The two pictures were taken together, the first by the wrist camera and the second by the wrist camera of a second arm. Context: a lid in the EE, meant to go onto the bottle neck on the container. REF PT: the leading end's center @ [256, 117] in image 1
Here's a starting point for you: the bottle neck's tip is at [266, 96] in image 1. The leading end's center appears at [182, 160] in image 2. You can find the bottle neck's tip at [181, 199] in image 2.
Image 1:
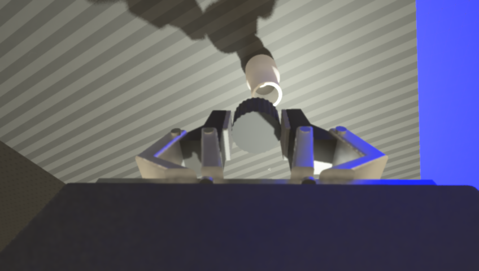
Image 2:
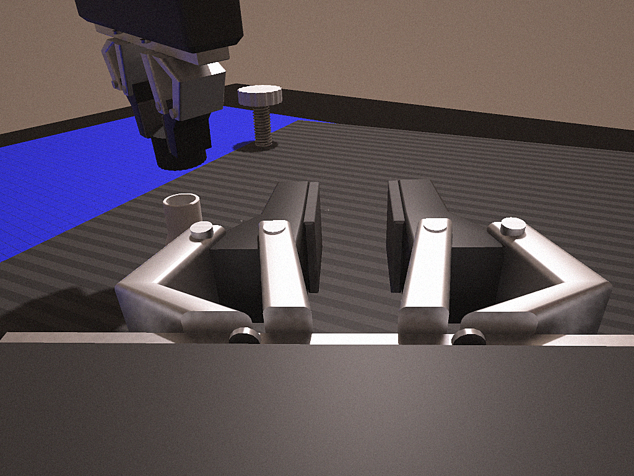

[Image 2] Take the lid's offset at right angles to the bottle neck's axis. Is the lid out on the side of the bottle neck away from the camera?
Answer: No
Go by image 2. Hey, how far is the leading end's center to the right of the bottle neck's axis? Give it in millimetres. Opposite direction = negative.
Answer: 4.0
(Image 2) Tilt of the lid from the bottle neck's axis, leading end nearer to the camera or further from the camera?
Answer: further
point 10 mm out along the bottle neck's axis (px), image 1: [268, 103]
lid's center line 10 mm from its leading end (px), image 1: [256, 125]
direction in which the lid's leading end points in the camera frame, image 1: [0.06, -0.54, 0.84]
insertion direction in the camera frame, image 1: [-0.01, -0.61, 0.79]
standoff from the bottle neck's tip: 26.7 mm
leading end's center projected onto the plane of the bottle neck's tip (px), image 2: [188, 203]
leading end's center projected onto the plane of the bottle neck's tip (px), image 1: [253, 97]
